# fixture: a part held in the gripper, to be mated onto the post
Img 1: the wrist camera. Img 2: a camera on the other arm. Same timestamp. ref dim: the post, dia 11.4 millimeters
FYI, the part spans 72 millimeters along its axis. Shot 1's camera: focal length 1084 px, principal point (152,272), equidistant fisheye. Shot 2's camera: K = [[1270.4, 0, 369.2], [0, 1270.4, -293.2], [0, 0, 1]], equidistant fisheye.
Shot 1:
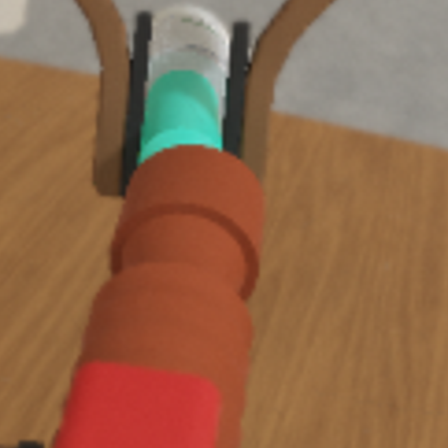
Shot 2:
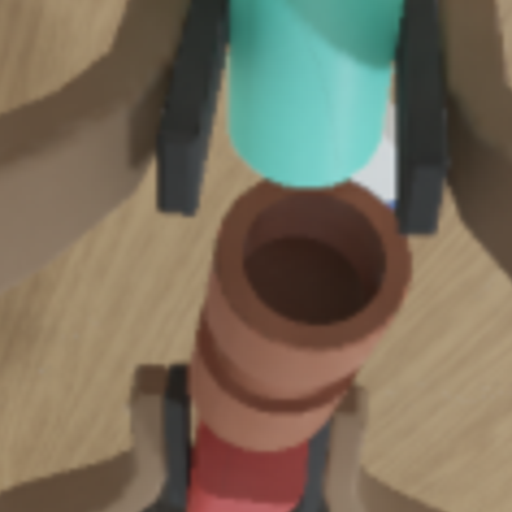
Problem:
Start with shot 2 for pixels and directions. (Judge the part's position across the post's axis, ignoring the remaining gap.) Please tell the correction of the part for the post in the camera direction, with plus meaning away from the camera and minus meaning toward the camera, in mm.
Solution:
+1.5 mm
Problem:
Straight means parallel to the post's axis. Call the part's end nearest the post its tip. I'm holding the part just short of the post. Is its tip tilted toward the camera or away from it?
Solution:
Toward the camera.
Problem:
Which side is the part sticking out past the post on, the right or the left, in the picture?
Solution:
right
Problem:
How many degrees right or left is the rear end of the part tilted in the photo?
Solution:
6° left.
